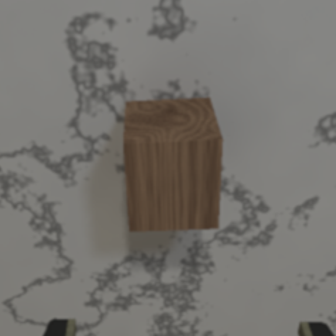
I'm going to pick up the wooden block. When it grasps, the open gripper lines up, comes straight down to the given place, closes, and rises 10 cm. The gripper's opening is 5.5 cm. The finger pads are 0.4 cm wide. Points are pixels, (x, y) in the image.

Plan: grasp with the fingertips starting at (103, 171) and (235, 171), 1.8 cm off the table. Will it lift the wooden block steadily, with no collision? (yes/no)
yes
